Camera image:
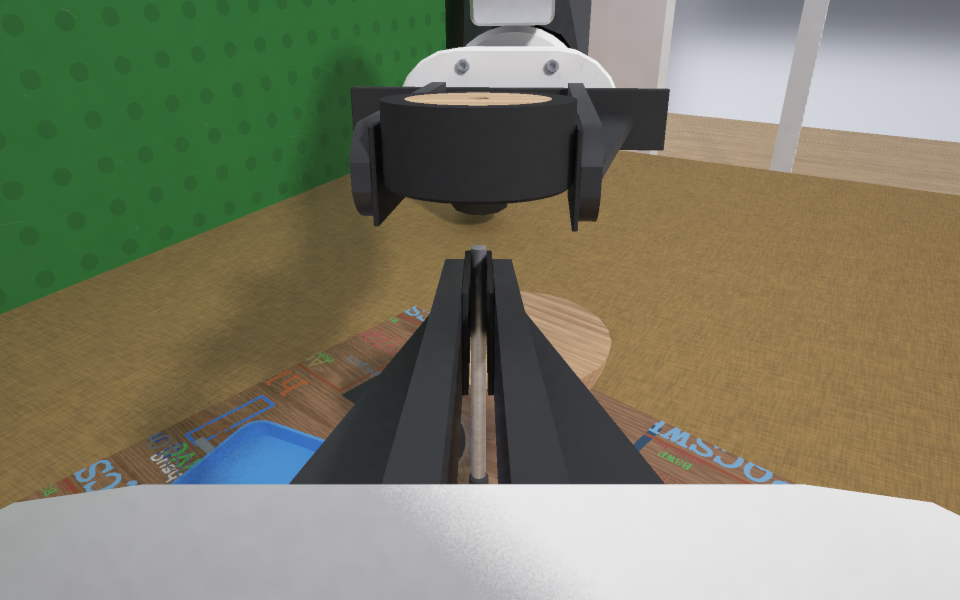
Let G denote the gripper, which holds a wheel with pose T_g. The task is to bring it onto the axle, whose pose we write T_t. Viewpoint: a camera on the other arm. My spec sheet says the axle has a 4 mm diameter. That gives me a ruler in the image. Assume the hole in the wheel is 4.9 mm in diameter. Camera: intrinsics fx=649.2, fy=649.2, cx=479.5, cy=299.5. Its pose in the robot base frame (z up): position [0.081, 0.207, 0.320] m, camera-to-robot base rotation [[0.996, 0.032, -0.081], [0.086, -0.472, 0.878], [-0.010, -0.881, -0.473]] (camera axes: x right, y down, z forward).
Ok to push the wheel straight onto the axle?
Yes. It's lined up and straight, so slide it straight on.
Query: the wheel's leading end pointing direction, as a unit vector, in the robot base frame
[0.00, -0.11, -0.99]
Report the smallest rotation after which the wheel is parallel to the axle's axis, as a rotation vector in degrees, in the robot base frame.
[0, 0, 0]
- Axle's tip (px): (478, 247)
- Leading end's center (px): (478, 183)
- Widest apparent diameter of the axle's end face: 16 px
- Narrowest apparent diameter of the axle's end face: 5 px
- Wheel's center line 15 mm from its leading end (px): (478, 116)
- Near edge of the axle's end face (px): (478, 249)
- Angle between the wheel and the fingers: 90°
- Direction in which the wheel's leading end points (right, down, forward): [0.00, 0.93, 0.37]
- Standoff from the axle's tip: 15.6 mm
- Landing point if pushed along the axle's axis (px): (478, 247)
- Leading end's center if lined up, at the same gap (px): (478, 183)
